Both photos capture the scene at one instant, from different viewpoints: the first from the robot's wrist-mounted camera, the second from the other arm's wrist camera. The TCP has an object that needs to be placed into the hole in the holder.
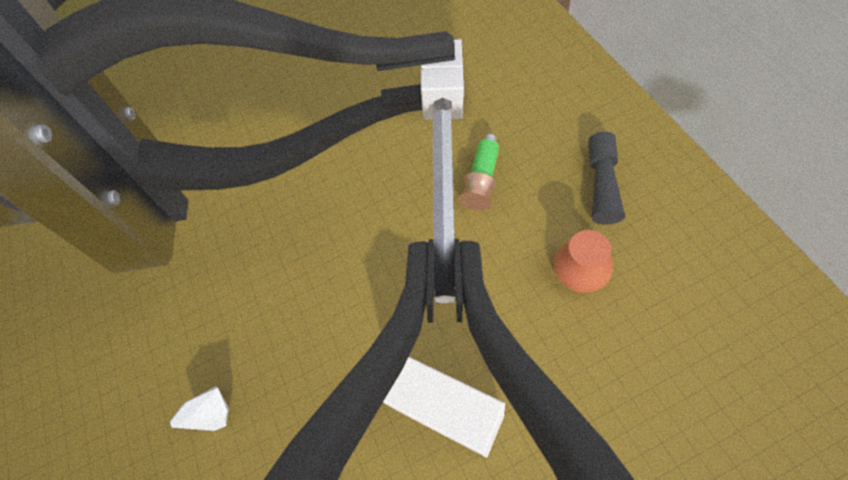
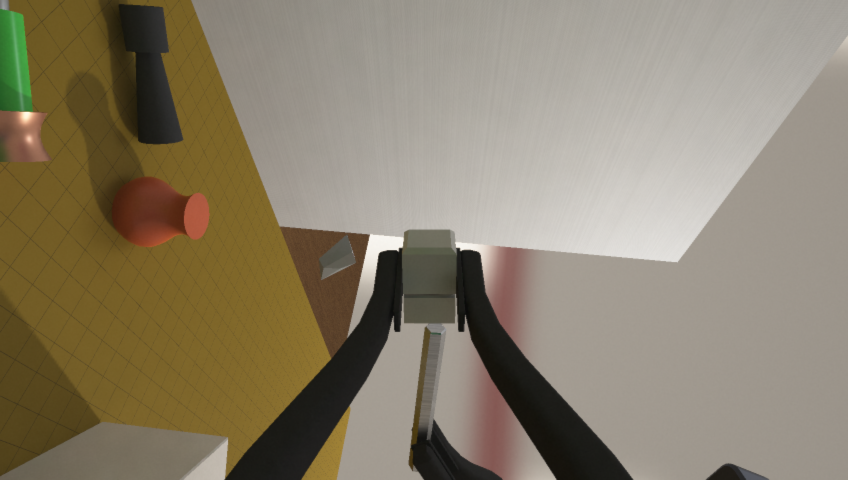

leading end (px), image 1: (441, 114)
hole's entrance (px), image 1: (442, 104)
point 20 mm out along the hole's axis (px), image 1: (443, 152)
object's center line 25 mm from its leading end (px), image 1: (442, 182)
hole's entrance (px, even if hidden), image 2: (429, 310)
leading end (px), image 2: (435, 327)
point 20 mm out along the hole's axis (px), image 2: (429, 362)
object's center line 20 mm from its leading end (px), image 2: (429, 377)
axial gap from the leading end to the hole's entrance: 6.0 mm
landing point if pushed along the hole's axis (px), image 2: (435, 311)
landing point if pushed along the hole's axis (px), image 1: (441, 101)
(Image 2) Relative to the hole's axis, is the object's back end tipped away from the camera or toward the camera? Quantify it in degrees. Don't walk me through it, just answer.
0.0°
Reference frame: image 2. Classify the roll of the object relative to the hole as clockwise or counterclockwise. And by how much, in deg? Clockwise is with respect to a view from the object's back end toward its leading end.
clockwise, 0.9°
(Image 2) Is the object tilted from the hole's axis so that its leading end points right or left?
right
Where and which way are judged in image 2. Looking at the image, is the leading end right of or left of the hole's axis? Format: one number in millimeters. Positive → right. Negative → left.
+1.8
